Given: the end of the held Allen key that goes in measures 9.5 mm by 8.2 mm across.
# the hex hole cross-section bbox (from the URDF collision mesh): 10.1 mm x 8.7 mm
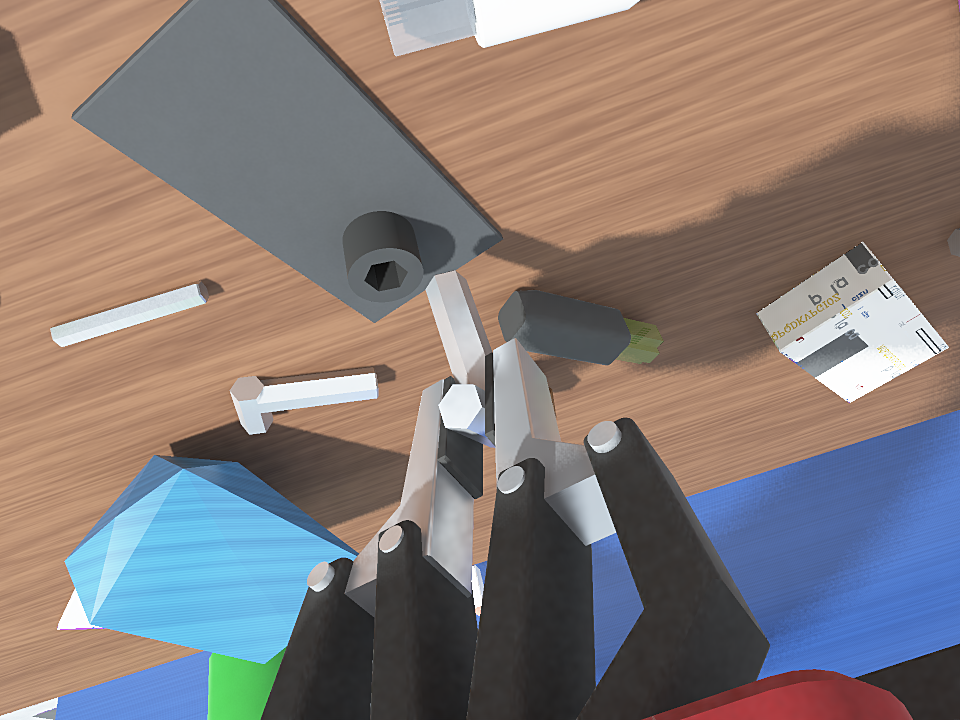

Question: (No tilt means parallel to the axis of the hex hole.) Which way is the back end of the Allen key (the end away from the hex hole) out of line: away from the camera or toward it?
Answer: Away from the camera
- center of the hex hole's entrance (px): (386, 276)
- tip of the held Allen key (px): (445, 282)
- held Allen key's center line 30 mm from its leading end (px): (483, 395)
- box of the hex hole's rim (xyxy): [365, 261, 406, 291]
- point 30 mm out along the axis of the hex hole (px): (406, 381)
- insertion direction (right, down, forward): [-0.22, -0.78, 0.59]
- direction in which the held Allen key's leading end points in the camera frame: [-0.29, -0.82, 0.49]
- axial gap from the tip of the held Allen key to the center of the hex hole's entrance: 5 mm
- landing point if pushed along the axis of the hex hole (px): (441, 267)
